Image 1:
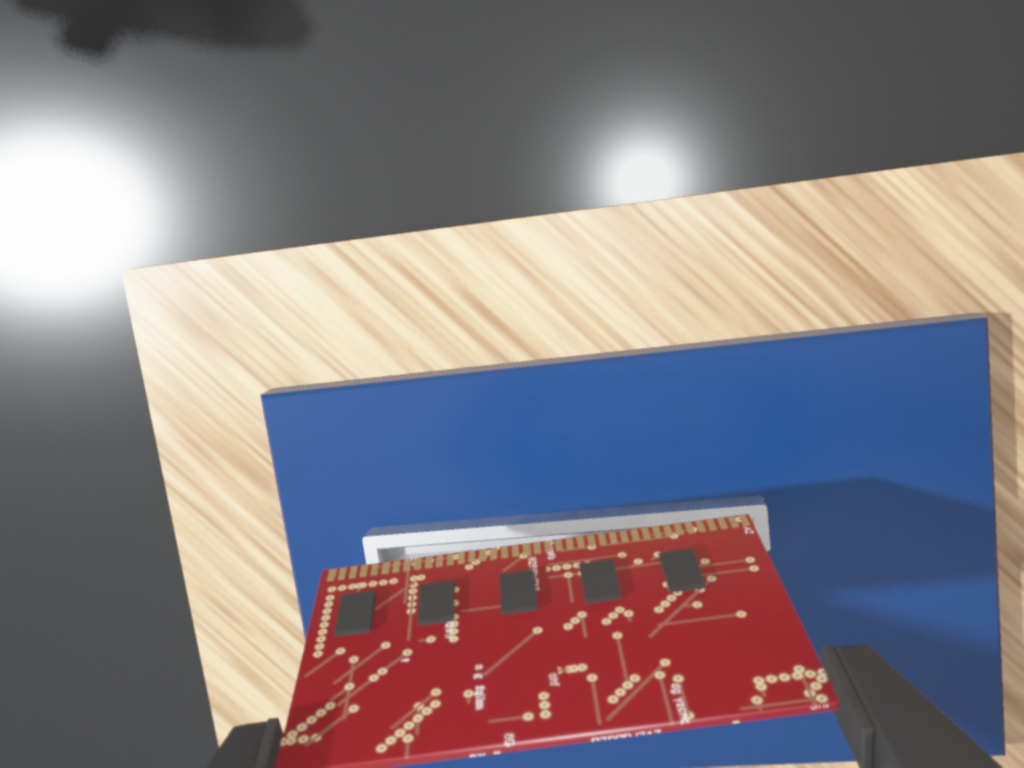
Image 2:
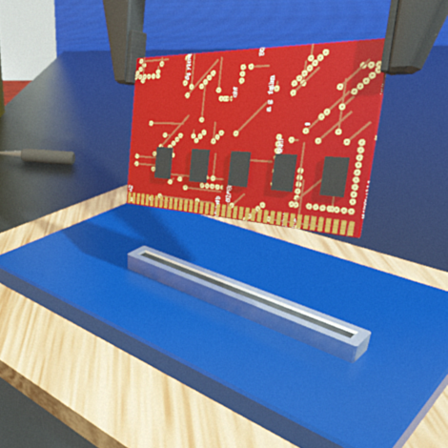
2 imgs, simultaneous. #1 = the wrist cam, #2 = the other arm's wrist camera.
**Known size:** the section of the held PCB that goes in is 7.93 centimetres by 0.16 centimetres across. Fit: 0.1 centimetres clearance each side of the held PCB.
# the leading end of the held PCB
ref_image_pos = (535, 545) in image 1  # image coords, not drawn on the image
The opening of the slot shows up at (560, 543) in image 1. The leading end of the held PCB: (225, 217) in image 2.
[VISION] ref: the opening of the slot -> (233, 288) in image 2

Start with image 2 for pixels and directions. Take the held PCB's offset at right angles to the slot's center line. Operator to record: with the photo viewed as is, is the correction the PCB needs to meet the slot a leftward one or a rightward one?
Rightward

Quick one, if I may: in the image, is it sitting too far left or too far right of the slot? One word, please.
left
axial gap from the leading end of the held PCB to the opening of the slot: 29.8 mm
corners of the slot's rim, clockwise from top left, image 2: (139, 253), (145, 250), (355, 332), (350, 337)
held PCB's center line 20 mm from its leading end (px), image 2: (232, 151)
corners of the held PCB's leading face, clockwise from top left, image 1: (331, 568), (738, 514), (739, 521), (333, 575)
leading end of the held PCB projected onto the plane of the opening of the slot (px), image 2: (216, 301)

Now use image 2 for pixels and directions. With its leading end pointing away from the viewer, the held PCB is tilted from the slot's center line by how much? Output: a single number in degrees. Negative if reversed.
-16

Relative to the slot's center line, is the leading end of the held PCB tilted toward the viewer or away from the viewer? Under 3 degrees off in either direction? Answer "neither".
toward
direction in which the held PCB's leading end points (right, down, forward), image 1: [-0.04, -0.42, 0.91]
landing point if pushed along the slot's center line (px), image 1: (550, 494)
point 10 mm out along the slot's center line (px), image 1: (556, 561)

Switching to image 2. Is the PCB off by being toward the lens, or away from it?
Toward the lens, 10.2 mm.

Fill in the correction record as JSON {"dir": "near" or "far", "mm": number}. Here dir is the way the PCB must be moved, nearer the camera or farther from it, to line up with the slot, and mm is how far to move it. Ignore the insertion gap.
{"dir": "far", "mm": 10.2}

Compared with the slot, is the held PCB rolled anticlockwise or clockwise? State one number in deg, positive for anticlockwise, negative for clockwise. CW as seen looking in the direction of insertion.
-1

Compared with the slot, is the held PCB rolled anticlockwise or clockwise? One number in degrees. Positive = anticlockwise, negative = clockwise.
-1
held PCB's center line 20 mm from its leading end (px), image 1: (542, 613)

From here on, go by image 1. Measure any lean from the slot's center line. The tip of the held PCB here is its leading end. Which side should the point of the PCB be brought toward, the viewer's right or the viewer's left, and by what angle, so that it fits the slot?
The viewer's right, 12°

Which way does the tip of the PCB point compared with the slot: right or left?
Left
